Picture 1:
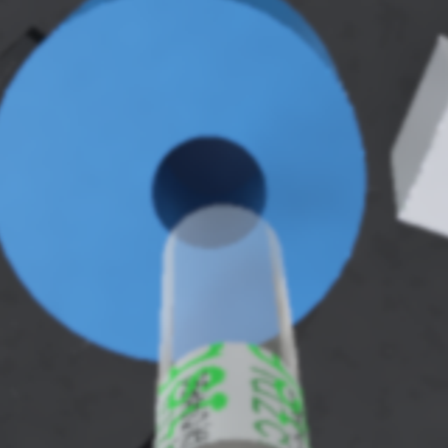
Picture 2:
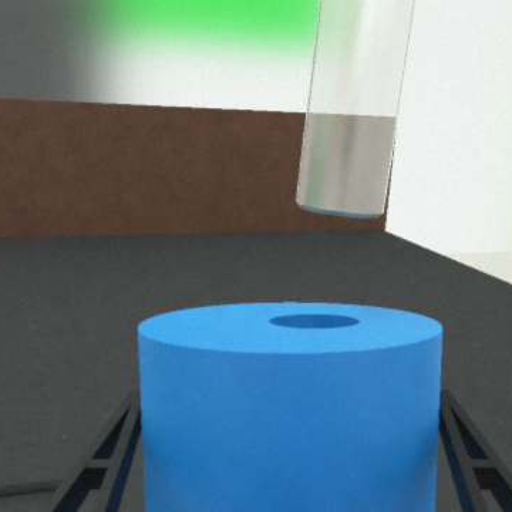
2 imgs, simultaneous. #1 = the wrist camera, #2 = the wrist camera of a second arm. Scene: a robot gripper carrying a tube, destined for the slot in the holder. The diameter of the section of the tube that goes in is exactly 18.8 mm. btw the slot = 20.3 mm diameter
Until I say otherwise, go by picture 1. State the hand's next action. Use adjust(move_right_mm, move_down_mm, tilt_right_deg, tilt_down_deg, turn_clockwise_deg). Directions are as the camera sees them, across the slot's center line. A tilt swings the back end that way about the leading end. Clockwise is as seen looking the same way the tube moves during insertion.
adjust(-2.7, -4.8, -2, -9, 0)
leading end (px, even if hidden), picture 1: [222, 258]
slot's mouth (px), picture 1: [209, 193]
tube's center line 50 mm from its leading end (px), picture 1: [230, 421]
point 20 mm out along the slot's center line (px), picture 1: [206, 222]
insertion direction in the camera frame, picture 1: [0.01, -0.35, 0.94]
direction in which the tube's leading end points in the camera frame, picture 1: [-0.03, -0.48, 0.87]
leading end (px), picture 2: [338, 211]
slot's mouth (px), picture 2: [314, 320]
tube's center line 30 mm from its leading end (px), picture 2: [359, 62]
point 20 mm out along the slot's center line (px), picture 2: [314, 230]
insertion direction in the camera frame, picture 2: [0.00, 0.98, 0.19]
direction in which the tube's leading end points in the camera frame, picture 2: [-0.12, 0.95, 0.29]
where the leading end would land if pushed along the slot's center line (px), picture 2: [337, 322]
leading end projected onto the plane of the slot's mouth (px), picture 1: [224, 220]
